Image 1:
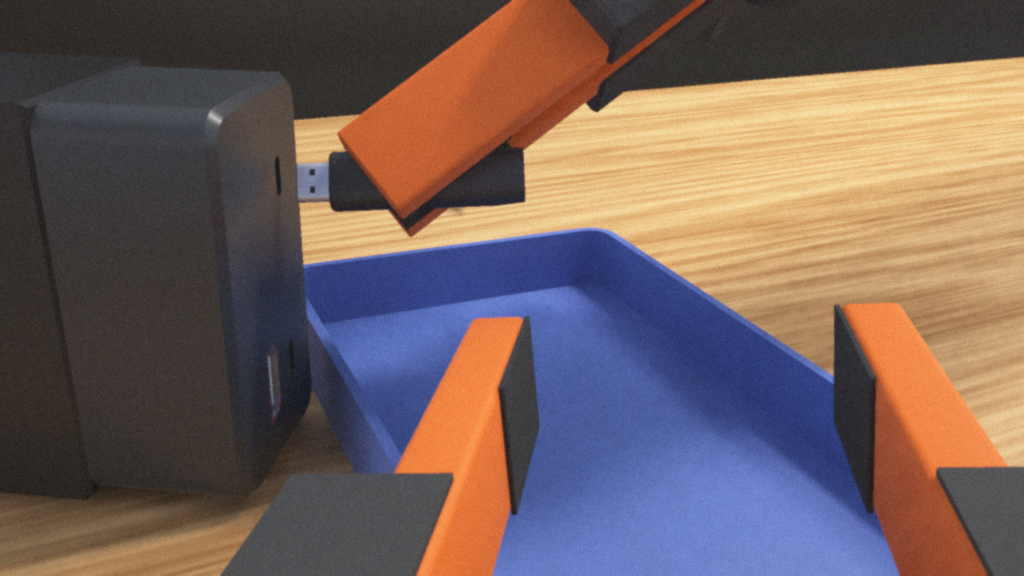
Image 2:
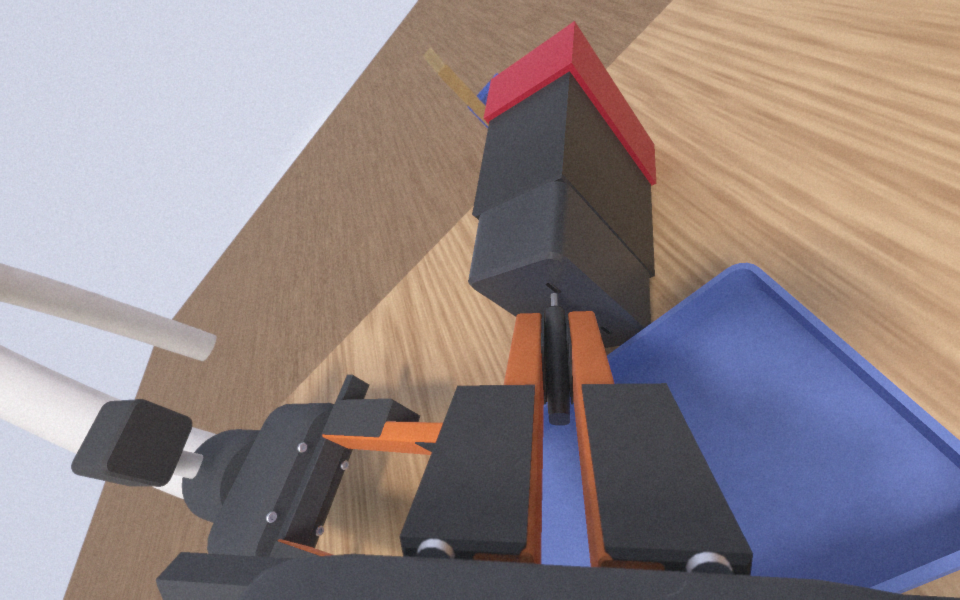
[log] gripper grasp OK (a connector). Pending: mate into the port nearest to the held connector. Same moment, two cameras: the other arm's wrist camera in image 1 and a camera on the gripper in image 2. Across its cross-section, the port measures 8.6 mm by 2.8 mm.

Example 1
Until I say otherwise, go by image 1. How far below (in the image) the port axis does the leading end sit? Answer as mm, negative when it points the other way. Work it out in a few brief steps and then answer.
Leading end at (297, 183), port at (278, 176)
Gap along the axis ≈ 4.1 mm
Pushed straight in, it lands at (278, 182)
Its miss has a component of 5.9 px down in the image
Scale that way ≈ 4.88 px/mm
Offset = 5.9 / 4.88 = 1.2 mm
Answer: 1.2
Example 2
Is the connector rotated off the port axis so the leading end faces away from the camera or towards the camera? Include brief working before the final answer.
If it were straight, the connector would be seen about 72° from end-on
It's seen about 79° from end-on
Its tail end leans 79 - 72 = 7° away from the camera, so its leading end points towards the camera
Answer: Towards
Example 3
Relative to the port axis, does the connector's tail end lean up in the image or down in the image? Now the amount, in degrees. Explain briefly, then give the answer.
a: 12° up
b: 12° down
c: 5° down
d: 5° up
Leading end at (297, 183)
30 mm back along its center line: (443, 177)
If it were straight, that would be at (441, 190)
The difference has a component of 13.2 px up in the image
At about 4.91 px/mm, that's 13.2 / 4.91 = 2.7 mm
Its tail end leans asin(2.7 / 30) = 5° that way, so its leading end points down in the image
Answer: d
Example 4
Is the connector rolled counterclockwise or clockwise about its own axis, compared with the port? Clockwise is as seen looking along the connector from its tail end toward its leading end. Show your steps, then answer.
Across its leading end, its midline runs from (297, 163) to (297, 202)
Matched to the port, that would run from (294, 163) to (299, 202)
So it's rolled about 32° clockwise
Answer: Clockwise
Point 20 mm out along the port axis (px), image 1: (373, 181)
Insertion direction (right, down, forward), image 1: [-0.99, -0.06, 0.10]
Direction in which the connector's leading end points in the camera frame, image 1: [-1.00, 0.04, -0.02]
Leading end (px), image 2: (554, 299)
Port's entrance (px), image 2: (553, 288)
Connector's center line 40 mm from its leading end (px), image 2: (558, 399)
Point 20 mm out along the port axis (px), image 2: (550, 336)
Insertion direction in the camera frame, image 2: [0.14, -0.88, 0.45]
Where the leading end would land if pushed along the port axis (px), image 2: (554, 289)
